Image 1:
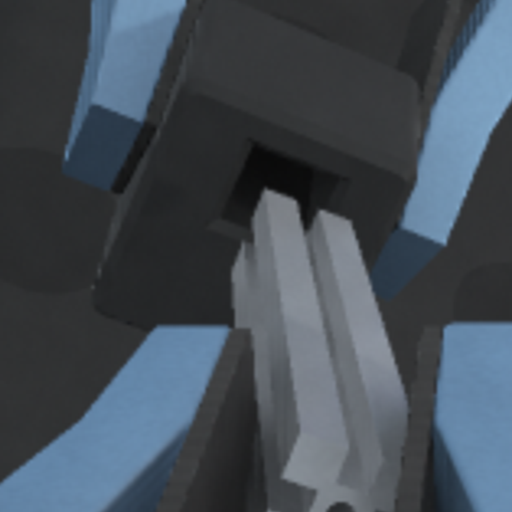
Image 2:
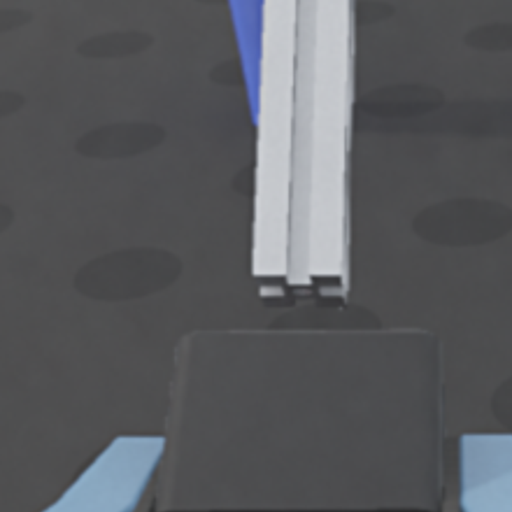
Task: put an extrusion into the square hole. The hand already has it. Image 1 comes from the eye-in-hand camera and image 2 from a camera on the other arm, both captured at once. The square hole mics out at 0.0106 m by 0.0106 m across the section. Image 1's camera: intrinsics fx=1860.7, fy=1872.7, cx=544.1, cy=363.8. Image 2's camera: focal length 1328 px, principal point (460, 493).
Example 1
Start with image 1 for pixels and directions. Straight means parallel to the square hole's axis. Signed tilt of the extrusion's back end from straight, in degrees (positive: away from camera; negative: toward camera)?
-17°

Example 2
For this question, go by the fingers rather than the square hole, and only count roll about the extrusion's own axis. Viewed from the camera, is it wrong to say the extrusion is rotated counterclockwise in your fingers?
Yes

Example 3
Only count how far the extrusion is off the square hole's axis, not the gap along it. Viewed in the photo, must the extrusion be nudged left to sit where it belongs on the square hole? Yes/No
Yes

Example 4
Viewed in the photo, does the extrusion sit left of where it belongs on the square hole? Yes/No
No

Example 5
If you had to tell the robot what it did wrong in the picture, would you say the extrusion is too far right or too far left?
I'd say it's too far right.

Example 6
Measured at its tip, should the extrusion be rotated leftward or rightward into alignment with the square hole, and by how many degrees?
Rightward, 4°

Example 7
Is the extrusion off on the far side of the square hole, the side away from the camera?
No

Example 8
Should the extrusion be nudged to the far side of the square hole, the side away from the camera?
Yes

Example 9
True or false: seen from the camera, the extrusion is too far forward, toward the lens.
True
